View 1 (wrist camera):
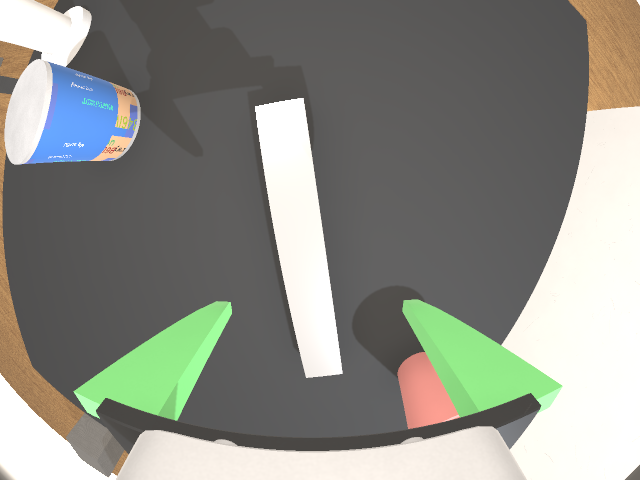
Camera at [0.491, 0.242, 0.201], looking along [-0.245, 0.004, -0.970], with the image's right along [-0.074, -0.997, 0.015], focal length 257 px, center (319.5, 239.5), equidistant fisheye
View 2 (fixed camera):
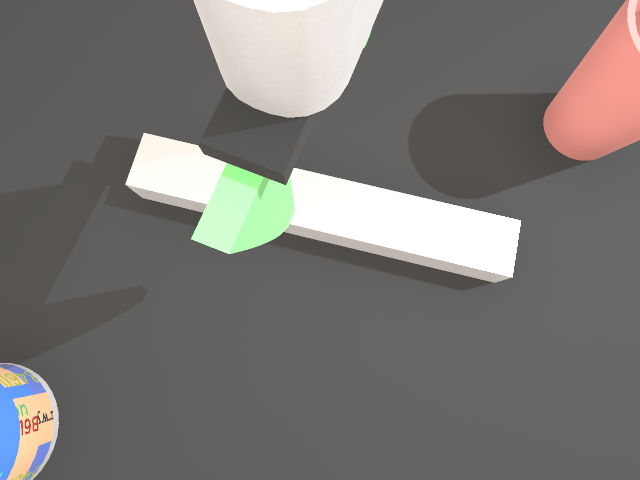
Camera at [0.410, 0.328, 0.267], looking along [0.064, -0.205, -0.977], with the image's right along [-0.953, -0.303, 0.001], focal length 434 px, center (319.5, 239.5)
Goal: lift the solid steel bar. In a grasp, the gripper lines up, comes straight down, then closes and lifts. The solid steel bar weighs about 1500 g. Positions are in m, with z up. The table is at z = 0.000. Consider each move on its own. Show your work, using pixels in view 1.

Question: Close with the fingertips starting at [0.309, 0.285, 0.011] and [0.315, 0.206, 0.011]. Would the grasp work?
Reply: Open fingertips: [287, 374] and [367, 364]
Their height above the table: 0.011 m
Way in: clear.
Between the pads: nothing. They close 0.003 m to the side of it.
Answer: No

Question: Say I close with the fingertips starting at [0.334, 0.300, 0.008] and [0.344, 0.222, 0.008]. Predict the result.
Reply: Open fingertips: [268, 353] and [350, 341]
Their height above the table: 0.008 m
Way in: clear.
The fingers overlap it by 0.017 m from their tips.
Width at the pads: 0.034 m
Once gripped, the pads press on it about 5° from head-on.
Weight: about 1500 g
Center of mass: [304, 255], 0.092 m horizontally from the middle of where it's gripped
That's more twist than the pads can resist.
Answer: It swings in the fingers, since they grip too far from its center of mass.
